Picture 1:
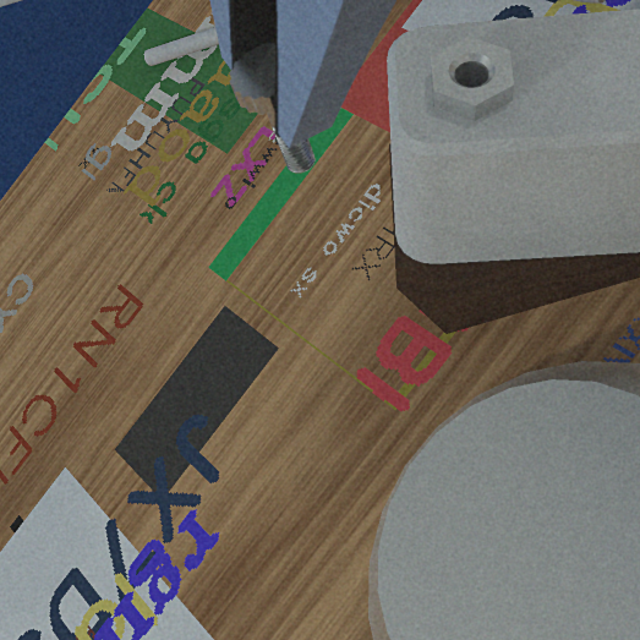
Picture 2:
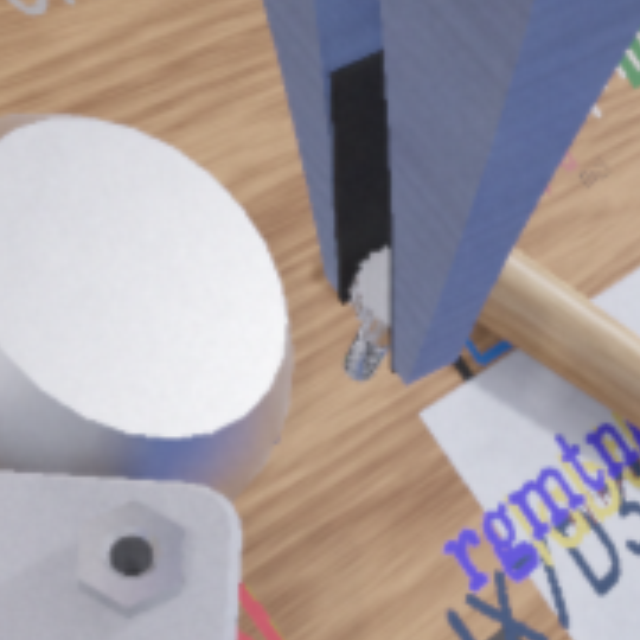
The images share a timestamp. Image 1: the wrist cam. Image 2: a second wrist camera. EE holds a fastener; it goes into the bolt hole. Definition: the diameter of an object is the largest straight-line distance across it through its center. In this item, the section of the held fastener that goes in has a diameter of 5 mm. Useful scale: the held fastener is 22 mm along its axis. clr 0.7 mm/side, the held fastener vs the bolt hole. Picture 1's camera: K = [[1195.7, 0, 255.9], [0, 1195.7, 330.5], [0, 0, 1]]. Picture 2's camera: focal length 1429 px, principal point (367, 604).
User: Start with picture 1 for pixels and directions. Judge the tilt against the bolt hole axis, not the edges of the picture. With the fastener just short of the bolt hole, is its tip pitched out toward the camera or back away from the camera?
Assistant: Out toward the camera
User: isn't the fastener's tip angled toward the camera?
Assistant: yes
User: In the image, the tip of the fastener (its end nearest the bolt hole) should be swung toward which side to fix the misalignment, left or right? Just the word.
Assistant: left
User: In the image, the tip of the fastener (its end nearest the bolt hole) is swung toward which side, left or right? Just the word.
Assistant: right
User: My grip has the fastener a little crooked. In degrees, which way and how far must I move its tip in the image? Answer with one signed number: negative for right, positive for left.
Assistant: 8°
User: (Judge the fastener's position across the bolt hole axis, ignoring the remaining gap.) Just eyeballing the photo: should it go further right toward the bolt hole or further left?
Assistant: It should go further right.
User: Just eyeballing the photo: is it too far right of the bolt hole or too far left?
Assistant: It's too far left.
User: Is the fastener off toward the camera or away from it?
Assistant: toward
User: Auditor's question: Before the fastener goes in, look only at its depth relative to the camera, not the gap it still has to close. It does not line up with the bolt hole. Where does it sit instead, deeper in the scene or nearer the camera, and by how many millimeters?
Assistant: Nearer the camera, 26.5 mm
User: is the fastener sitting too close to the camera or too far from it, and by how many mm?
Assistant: too close to the camera, 26.5 mm
